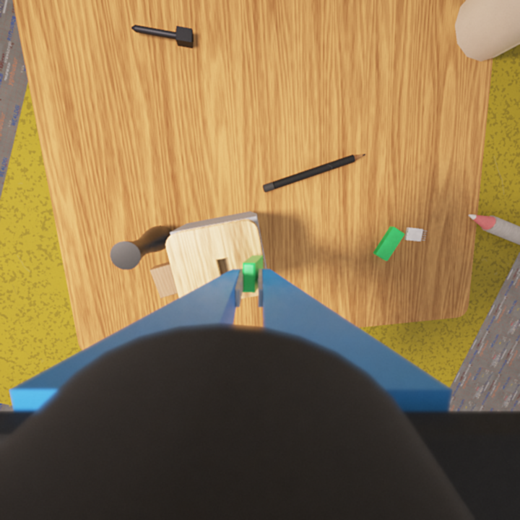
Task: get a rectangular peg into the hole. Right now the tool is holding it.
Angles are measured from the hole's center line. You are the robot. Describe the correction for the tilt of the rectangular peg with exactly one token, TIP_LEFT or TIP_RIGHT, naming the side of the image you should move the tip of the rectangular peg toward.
TIP_LEFT
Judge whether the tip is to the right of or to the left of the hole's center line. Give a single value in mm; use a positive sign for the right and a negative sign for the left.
22
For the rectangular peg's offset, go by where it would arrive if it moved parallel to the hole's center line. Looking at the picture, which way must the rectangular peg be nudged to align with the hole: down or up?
Down
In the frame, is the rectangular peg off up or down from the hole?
up
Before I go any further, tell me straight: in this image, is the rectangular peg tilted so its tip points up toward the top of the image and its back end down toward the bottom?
No
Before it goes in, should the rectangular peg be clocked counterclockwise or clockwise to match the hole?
counterclockwise
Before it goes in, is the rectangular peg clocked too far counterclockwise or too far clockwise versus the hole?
clockwise
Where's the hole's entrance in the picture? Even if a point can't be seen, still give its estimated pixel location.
(224, 271)
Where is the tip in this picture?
(257, 267)
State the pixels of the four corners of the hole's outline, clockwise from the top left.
(216, 259), (227, 257), (233, 282), (221, 284)
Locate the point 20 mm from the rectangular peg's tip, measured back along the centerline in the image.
(253, 272)
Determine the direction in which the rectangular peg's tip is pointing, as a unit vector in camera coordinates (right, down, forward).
[0.13, -0.14, 0.98]
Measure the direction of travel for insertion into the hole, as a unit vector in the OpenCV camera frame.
[0.00, -0.22, 0.98]
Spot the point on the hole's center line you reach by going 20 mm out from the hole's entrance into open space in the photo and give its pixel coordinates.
(221, 279)
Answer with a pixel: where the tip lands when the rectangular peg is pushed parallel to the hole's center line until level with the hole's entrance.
(257, 266)
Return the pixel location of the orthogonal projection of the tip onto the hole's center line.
(224, 272)
